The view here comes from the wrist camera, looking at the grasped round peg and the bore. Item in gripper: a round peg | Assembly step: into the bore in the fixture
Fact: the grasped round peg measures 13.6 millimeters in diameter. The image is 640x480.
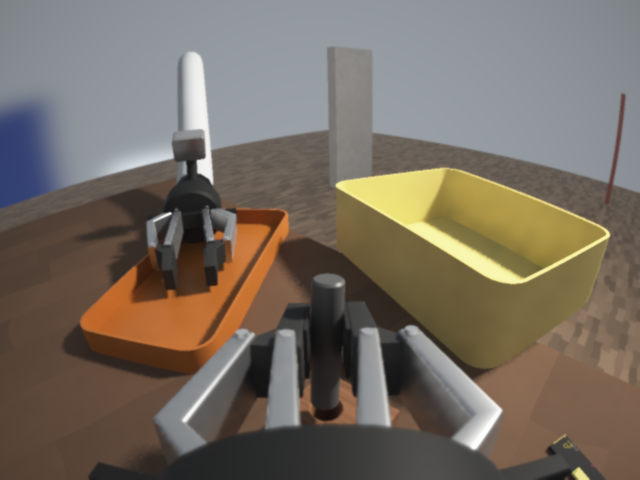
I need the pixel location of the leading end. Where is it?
(324, 401)

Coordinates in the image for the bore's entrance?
(326, 408)

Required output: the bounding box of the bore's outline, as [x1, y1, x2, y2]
[311, 397, 340, 420]

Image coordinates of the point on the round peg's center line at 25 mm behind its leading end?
(325, 360)

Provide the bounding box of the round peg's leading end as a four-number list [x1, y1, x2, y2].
[312, 394, 336, 409]

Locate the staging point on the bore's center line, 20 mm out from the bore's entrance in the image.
(325, 383)

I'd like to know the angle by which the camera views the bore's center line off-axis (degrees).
37

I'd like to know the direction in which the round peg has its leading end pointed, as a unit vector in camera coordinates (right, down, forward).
[-0.02, 0.96, 0.27]

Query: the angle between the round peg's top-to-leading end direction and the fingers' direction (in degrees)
85

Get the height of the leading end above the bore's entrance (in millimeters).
10

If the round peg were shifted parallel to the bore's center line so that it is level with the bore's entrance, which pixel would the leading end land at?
(325, 414)

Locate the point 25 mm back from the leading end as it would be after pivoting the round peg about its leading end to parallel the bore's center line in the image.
(323, 366)

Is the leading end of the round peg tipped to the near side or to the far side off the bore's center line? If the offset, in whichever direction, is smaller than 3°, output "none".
near side

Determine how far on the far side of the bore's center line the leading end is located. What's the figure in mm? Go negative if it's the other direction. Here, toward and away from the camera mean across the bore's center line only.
-4

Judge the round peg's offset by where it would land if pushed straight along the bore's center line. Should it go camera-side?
No.

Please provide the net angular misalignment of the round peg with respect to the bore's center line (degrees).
10
